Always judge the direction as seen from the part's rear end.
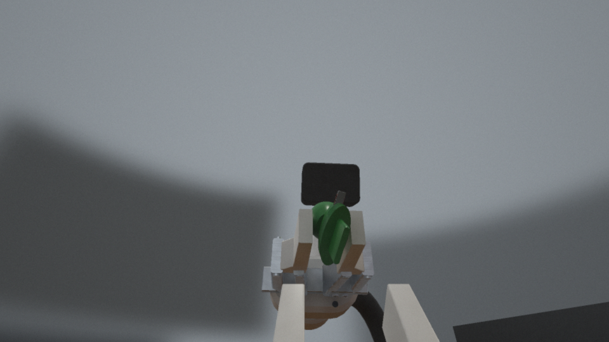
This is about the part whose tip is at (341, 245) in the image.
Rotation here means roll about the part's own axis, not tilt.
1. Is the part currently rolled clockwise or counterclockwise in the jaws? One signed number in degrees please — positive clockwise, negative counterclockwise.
-15
